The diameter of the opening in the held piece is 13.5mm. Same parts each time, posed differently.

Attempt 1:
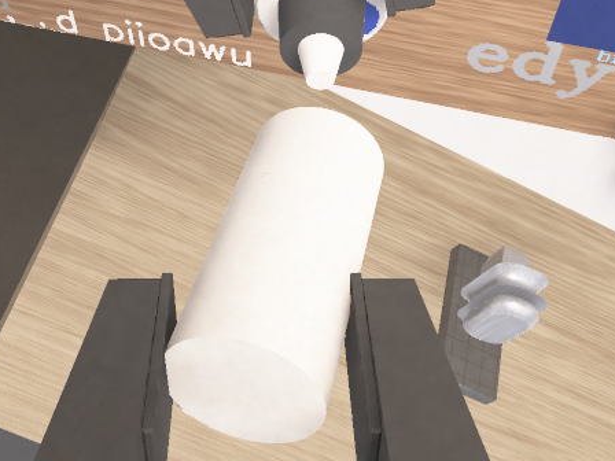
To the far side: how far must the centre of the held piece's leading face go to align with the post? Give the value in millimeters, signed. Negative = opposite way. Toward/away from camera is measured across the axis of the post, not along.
0

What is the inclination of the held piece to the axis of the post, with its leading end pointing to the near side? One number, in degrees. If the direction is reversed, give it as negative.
-12

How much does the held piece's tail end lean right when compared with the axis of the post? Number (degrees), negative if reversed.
-11
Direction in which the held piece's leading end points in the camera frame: [0.27, -0.62, 0.74]

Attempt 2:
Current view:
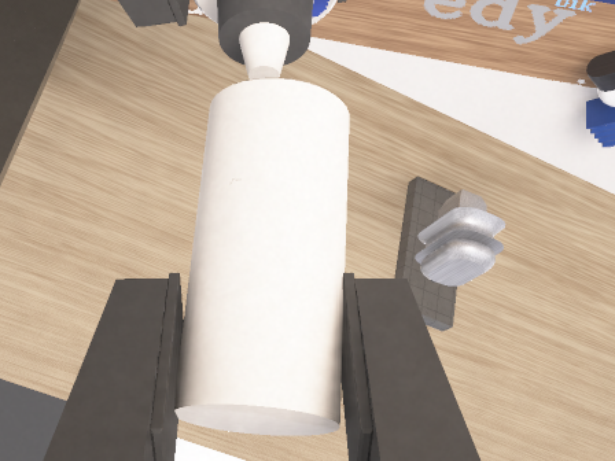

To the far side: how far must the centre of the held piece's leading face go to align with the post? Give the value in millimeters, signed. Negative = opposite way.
0

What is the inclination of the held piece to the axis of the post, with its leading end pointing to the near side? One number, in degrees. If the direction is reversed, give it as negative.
+6

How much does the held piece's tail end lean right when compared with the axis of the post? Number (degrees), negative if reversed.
-4
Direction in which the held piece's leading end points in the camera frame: [0.08, -0.88, 0.47]

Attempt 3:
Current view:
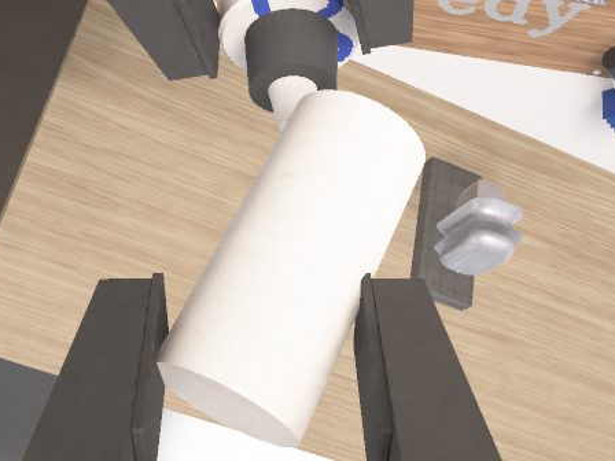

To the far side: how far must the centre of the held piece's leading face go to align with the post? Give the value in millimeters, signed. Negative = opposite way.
+6

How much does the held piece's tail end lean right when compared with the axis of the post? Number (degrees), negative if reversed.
-26
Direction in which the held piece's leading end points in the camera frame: [0.44, -0.76, 0.47]
